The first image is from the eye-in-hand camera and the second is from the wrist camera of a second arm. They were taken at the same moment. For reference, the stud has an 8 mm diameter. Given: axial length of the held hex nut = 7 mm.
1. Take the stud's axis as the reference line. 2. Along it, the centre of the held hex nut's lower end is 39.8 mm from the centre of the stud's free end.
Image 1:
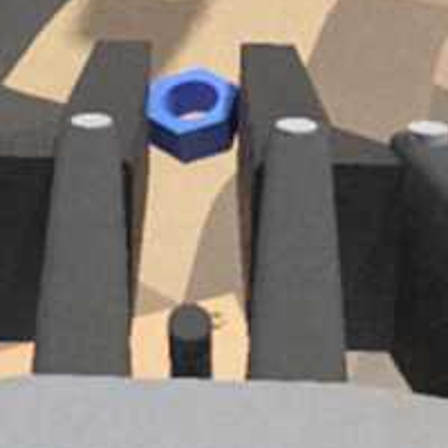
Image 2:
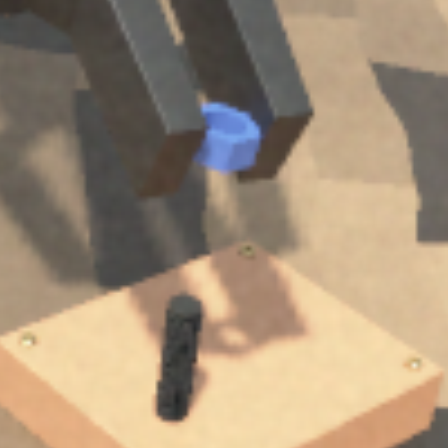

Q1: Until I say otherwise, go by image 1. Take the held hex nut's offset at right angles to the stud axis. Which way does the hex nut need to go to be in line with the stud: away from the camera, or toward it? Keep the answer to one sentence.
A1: It needs to go toward the camera.
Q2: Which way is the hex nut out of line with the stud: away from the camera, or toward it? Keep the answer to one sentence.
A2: It is out of line away from the camera.
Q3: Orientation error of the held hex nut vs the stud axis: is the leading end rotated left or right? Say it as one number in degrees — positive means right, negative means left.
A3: 6
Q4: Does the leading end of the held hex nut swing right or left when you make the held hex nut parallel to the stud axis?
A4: left
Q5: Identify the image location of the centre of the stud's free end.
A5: (189,321)
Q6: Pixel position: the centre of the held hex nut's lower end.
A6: (196,132)
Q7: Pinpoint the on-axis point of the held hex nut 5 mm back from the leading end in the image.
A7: (192,107)
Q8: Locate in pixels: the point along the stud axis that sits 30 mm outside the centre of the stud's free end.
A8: (186,207)
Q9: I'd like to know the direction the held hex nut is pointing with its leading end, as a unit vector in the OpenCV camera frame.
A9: [0.15, 0.76, 0.64]
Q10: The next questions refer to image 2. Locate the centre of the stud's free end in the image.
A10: (186,303)
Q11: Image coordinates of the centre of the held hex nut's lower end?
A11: (216,153)
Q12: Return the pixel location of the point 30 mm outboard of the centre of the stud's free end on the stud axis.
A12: (202,179)
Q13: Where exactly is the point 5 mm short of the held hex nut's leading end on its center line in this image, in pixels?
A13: (222,130)
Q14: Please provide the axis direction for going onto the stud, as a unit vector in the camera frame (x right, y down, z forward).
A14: [-0.11, 0.79, 0.61]
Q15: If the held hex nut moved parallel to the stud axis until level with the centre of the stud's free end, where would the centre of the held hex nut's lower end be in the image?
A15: (192,322)
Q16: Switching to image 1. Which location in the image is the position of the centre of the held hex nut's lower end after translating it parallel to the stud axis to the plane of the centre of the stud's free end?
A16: (199,288)
